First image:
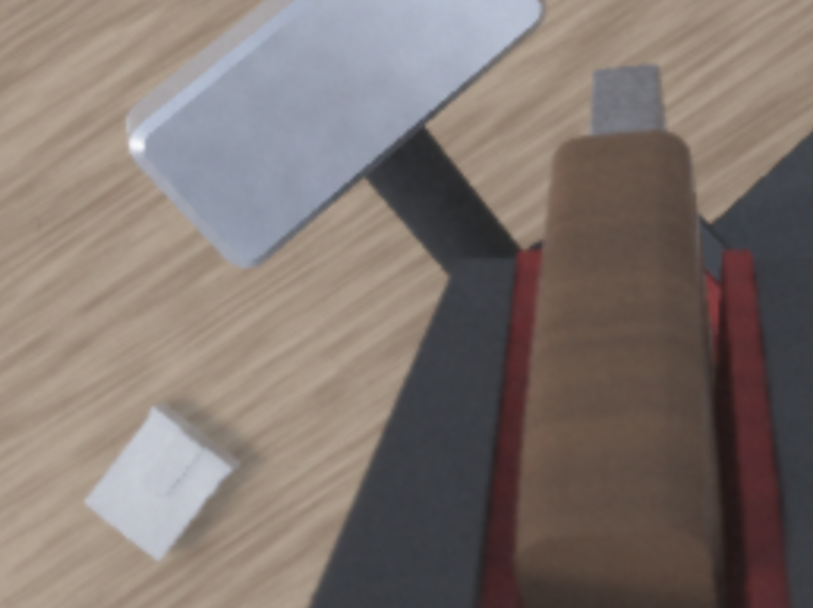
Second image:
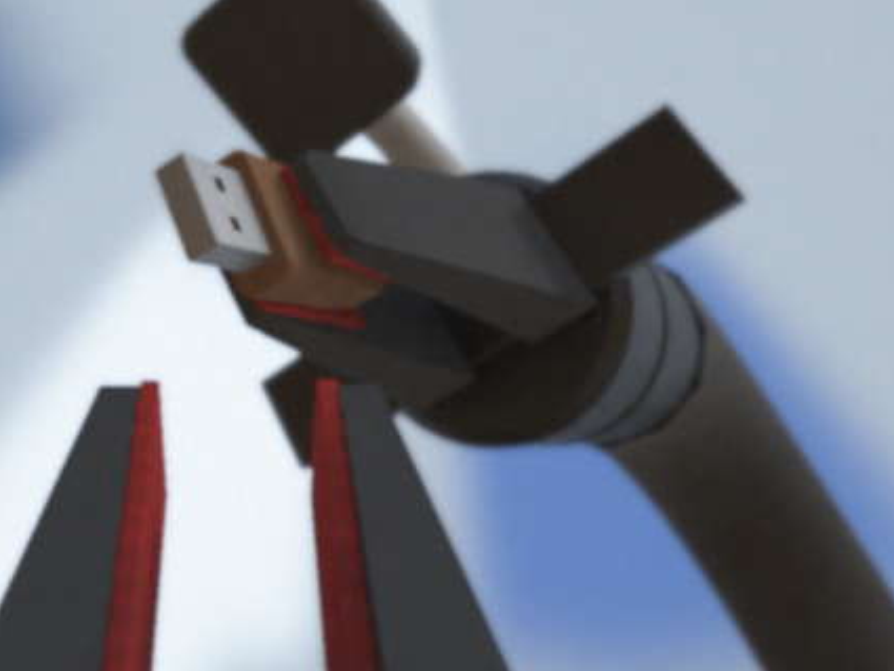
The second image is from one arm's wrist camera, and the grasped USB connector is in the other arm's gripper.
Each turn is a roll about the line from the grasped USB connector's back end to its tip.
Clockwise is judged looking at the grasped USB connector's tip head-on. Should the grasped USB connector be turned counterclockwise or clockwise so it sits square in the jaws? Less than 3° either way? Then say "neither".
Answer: counterclockwise

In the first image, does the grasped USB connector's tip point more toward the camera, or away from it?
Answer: away

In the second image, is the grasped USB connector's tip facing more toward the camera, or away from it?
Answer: toward
